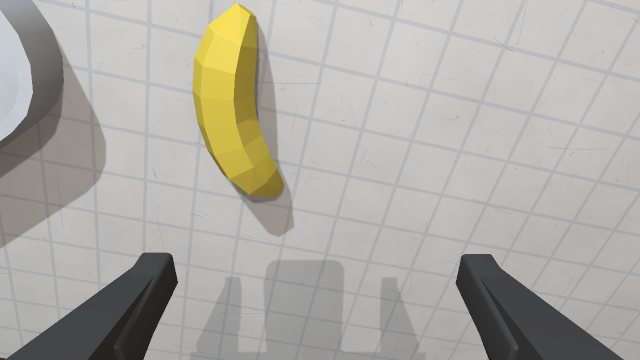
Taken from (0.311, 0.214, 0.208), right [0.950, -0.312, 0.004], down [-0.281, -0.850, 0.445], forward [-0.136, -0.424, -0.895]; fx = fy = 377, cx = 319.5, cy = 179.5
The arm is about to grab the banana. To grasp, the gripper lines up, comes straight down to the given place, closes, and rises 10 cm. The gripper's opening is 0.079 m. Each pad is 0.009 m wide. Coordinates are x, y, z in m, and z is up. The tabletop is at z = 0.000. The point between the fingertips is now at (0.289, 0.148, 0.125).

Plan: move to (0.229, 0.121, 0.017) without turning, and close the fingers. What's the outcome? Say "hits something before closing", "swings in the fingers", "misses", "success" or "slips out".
misses

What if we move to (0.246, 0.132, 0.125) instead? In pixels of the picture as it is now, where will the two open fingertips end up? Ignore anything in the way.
(79, 342) and (331, 342)

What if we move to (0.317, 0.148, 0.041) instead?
(291, 135) and (458, 136)

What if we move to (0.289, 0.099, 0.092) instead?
(259, 305) and (449, 306)

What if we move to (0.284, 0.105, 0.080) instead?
(247, 278) and (428, 278)

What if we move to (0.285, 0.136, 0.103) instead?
(203, 257) and (430, 258)
